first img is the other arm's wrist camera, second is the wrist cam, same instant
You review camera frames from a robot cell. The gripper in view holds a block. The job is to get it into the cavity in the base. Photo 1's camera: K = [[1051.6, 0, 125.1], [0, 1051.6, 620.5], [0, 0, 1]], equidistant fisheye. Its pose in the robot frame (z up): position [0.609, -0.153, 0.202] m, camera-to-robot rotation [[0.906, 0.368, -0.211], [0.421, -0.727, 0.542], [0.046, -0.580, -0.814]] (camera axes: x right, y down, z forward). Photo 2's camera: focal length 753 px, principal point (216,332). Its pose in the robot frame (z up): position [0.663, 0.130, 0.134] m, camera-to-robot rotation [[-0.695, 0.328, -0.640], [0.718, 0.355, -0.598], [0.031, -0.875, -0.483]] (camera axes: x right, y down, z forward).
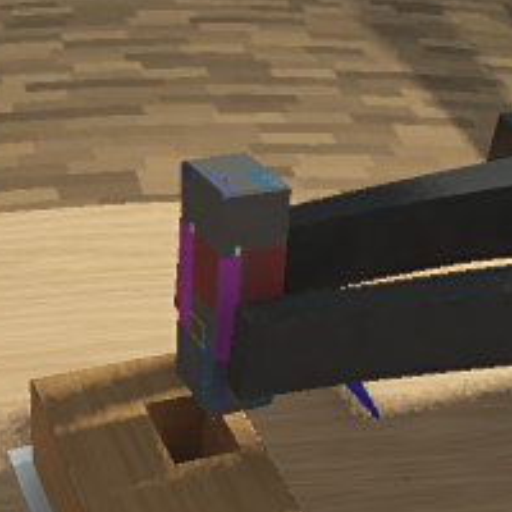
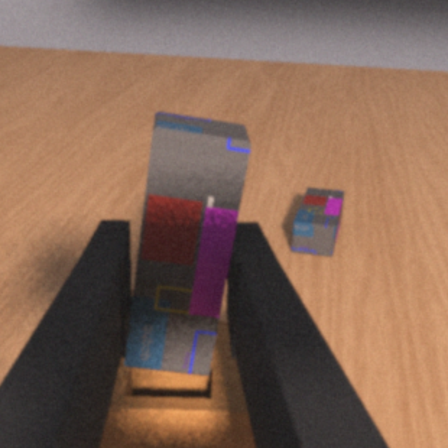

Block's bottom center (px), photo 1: (222,390)
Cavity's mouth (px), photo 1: (192,426)
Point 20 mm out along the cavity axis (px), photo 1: (200,360)
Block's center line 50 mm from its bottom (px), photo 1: (234,187)
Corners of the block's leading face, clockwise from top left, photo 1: (179,375), (232,364), (267,405), (212,418)
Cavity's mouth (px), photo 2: (169,378)
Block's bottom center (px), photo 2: (166,356)
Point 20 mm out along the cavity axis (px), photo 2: (170,305)
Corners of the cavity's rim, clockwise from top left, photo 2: (131,360), (212,362), (211,398), (124,396)
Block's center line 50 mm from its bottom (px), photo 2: (199,142)
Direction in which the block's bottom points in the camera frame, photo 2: [-0.16, 0.87, 0.47]
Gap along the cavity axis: 10.1 mm
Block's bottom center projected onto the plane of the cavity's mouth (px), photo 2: (167,392)
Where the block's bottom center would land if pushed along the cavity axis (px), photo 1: (217,422)
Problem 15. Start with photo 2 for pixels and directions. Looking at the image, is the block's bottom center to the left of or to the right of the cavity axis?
Left
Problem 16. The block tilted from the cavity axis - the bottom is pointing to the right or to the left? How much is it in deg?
Left, 7.5°
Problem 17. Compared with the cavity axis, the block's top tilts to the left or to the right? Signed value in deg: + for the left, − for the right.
-7.5
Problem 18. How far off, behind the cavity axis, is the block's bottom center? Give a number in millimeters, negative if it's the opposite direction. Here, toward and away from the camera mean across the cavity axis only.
-6.3
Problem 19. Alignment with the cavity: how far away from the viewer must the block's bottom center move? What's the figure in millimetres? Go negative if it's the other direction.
+6.3
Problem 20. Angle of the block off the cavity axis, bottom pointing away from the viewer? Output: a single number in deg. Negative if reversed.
-0.2
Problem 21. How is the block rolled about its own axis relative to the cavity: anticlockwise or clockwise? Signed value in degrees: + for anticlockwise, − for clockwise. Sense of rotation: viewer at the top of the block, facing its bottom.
+2.4
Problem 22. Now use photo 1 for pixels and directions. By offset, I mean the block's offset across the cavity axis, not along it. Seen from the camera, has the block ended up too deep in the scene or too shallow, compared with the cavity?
Too deep
